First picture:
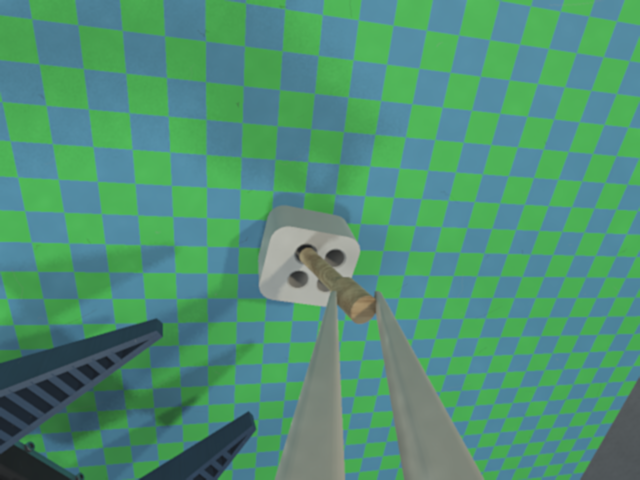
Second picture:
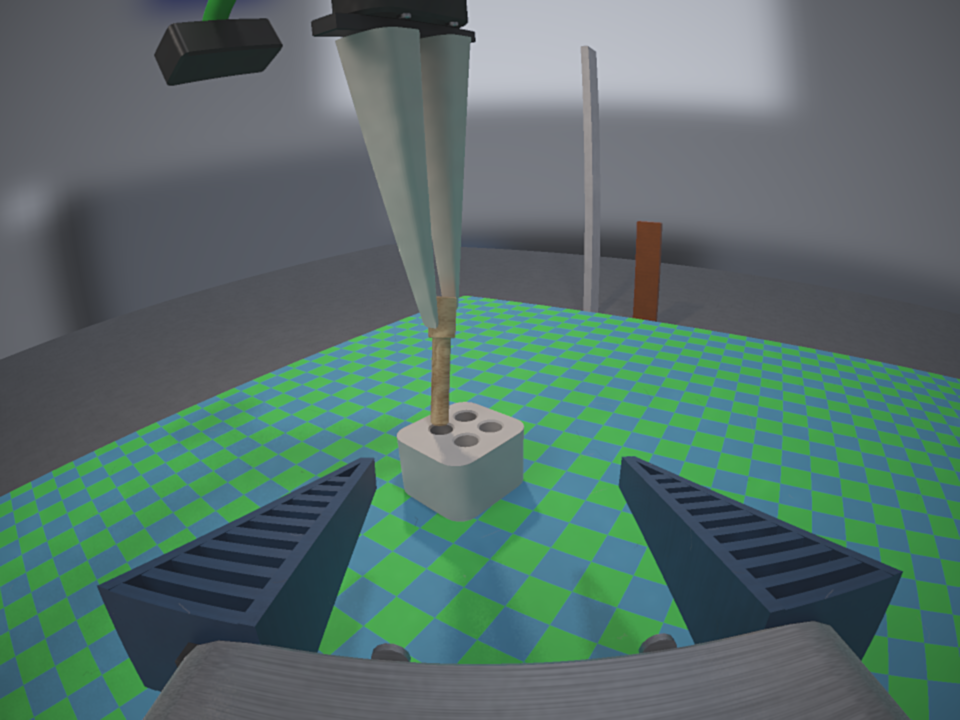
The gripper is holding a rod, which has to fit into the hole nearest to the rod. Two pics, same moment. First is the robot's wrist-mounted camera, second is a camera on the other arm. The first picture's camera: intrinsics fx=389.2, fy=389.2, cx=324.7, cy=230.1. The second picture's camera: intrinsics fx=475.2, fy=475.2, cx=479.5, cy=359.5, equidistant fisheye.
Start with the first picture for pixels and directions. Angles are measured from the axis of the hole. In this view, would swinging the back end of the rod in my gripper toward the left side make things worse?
No
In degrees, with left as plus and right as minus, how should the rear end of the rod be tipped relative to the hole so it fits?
+16°
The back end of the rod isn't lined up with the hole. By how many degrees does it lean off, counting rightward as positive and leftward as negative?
+16°
